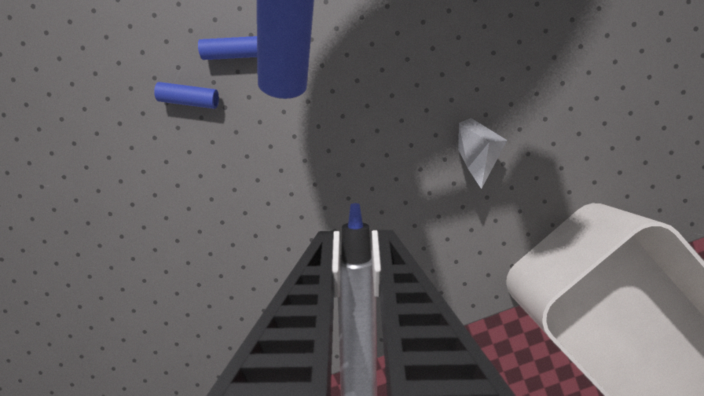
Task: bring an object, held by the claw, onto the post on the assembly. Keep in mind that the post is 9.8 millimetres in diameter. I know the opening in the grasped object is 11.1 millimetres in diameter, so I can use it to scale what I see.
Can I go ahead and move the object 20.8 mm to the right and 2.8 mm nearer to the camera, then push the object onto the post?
Not yet. Swing the object's back end 7 degrees to the left and 33 degrees further from the camera, pivoting on its leading end. Then make that move, and push it straight on.

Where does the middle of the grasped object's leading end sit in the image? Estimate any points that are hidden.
(282, 85)

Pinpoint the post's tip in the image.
(355, 204)

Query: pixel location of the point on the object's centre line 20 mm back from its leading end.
(284, 19)

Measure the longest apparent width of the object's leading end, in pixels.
49 px

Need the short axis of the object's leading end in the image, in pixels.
27 px

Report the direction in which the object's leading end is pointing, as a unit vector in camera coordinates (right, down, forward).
[-0.15, 0.67, 0.72]

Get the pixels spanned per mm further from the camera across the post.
0.9

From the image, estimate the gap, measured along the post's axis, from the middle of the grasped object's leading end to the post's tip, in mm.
37.2 mm

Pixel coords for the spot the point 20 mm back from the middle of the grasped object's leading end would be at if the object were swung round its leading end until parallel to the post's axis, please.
(278, 12)

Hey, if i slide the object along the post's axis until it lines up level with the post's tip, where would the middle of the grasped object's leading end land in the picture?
(289, 204)

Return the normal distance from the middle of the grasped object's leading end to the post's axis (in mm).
21.0 mm

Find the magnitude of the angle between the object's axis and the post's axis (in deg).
34 degrees
